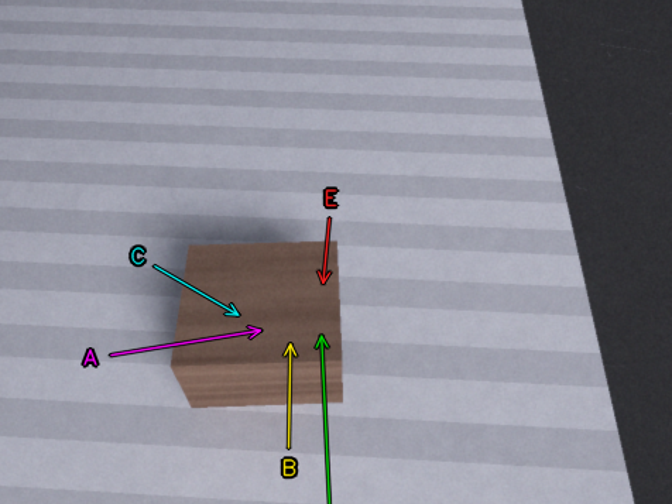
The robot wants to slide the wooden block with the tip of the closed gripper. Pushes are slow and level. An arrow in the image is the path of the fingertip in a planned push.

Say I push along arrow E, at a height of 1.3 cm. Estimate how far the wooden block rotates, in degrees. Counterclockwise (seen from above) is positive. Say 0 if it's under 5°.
-23
